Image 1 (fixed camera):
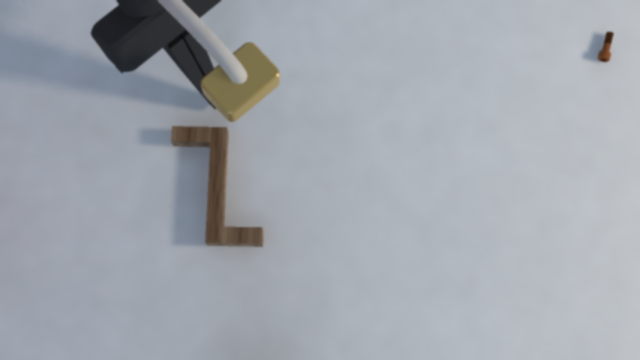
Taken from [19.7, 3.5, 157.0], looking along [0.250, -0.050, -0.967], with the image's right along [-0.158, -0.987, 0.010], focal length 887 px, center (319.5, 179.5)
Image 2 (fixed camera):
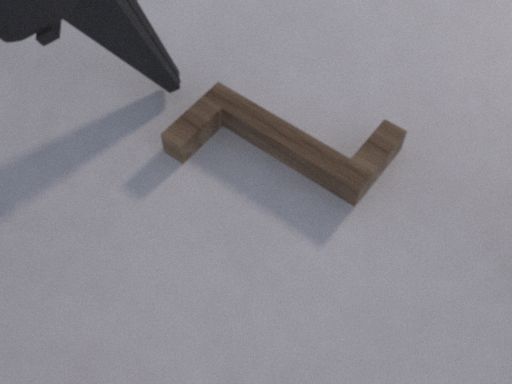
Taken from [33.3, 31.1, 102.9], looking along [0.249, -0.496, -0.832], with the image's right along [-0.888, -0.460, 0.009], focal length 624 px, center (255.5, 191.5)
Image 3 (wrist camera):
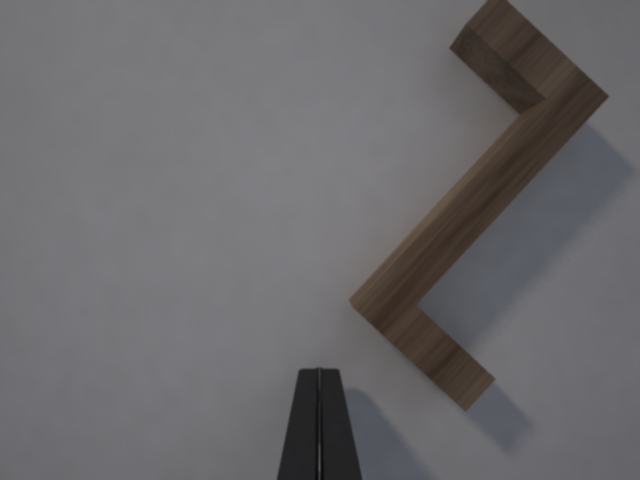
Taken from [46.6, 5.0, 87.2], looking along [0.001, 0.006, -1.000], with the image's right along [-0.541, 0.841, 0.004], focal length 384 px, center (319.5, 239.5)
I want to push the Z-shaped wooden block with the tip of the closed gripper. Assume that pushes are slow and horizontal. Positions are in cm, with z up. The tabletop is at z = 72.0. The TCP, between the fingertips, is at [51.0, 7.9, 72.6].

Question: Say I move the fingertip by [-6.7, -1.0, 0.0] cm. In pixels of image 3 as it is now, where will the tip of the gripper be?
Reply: [393, 212]

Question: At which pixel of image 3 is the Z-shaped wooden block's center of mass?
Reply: [471, 203]

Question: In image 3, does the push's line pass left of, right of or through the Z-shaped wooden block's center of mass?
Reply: Left of it

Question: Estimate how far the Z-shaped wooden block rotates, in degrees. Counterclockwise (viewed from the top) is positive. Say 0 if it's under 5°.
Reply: -13
